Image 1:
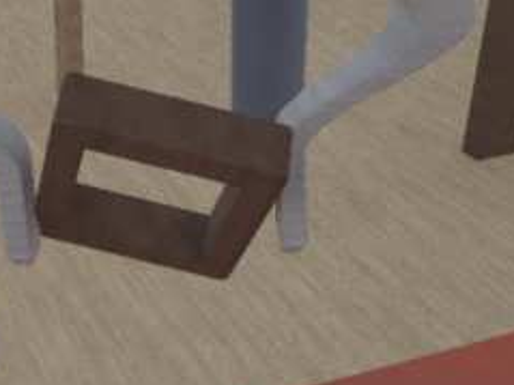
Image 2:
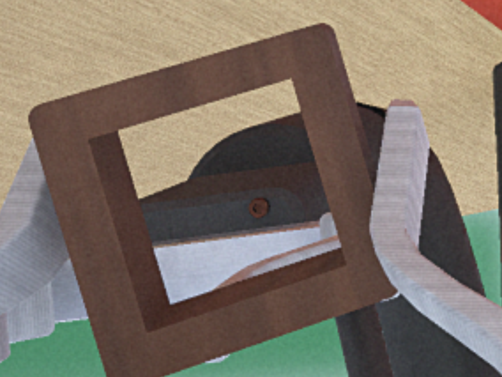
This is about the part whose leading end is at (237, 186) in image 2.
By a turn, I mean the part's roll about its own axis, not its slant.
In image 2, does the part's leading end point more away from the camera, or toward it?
away

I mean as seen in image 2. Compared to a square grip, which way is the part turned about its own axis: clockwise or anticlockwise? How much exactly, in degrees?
anticlockwise, 17°

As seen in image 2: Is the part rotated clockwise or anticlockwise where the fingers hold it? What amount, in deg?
anticlockwise, 17°
